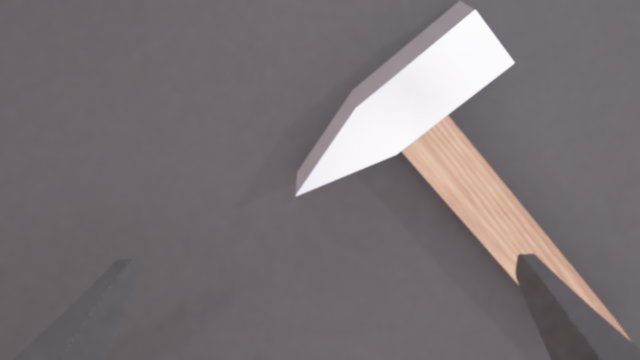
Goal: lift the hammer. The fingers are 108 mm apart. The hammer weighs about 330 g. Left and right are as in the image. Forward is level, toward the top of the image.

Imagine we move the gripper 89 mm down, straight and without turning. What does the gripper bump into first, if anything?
The hammer

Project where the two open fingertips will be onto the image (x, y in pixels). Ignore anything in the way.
[196, 151] and [451, 147]

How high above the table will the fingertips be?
-8 mm

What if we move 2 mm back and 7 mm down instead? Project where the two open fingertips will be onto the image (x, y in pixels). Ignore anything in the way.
[142, 262] and [508, 257]

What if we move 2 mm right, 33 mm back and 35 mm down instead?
[180, 291] and [479, 287]

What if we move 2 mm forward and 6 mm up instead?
[128, 274] and [523, 269]

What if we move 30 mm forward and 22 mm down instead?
[143, 142] and [507, 136]
